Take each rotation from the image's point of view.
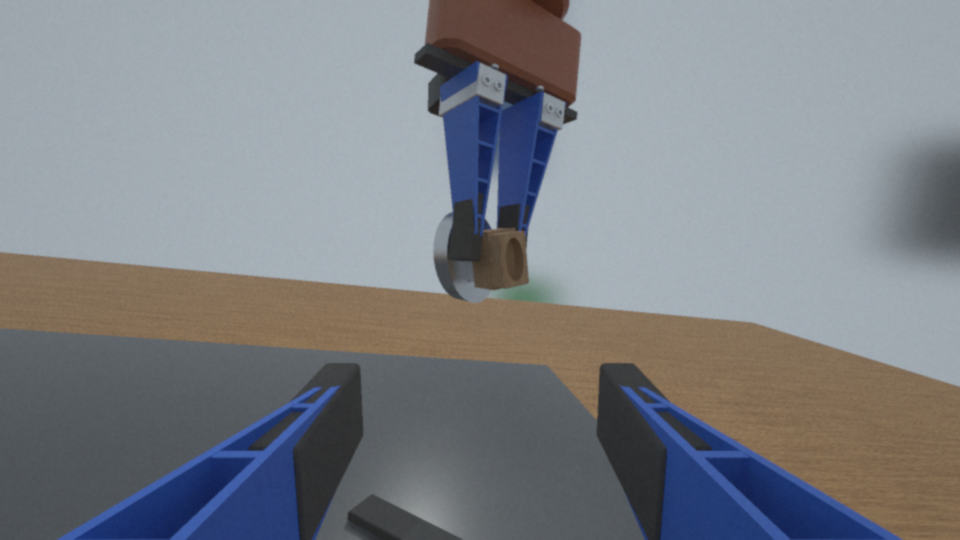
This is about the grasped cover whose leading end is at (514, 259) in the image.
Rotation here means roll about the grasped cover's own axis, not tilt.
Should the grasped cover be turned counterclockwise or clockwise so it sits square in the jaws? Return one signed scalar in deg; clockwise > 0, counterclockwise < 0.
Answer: 15.1
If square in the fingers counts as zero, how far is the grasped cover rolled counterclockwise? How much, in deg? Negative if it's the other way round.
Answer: 15.1
